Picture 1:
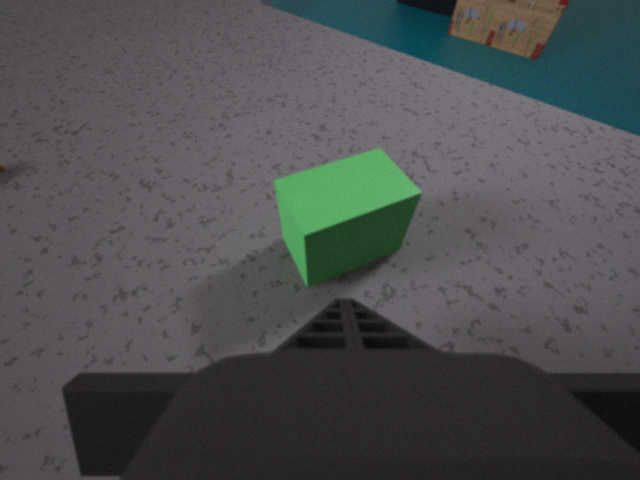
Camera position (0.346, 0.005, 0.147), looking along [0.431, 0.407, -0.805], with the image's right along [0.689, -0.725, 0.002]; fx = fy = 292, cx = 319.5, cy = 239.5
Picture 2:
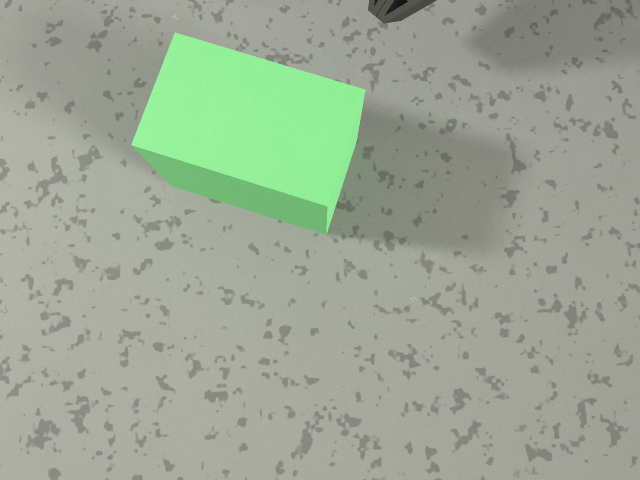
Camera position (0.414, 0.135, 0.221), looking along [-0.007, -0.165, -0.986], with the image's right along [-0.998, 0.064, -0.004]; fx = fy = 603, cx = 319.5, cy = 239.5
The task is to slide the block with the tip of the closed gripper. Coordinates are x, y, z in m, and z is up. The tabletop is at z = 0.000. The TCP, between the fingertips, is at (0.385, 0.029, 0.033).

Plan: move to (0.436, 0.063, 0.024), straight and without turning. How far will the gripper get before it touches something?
About 0.035 m
